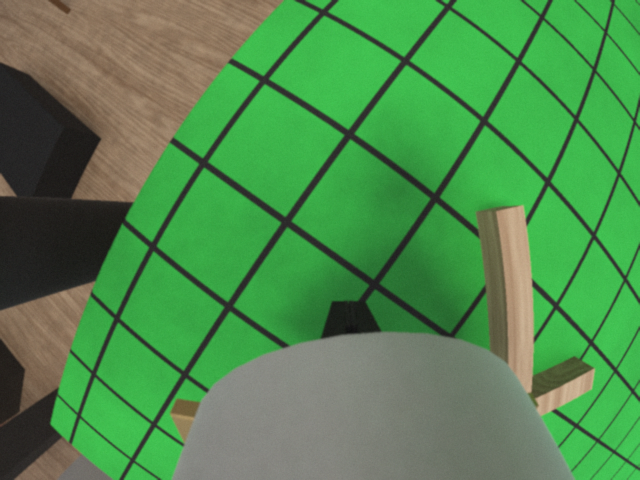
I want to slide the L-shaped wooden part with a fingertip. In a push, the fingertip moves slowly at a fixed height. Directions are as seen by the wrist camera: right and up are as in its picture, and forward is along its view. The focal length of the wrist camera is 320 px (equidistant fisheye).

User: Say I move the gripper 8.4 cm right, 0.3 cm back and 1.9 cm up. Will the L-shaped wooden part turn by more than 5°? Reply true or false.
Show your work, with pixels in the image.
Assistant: The push goes from [348, 305] to [528, 256].
In the image, it goes mostly right.
The center of mass is at [525, 347]. Projected to the push's height, it's at [531, 351].
The push's line passes above the center of mass.
Pushing right, above the center of mass, turns it clockwise.
Answer: true

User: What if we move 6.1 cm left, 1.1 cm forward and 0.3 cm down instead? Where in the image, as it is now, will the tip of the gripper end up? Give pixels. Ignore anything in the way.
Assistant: [212, 305]

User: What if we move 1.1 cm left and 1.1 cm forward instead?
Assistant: [322, 301]
